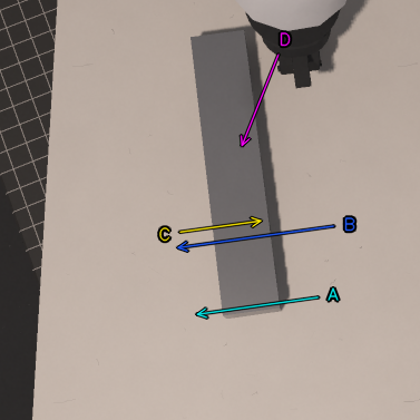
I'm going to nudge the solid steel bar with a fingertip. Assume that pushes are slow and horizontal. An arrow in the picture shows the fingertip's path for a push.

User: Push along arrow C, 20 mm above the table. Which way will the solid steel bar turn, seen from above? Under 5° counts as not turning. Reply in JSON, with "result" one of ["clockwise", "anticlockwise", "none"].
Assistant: {"result": "anticlockwise"}
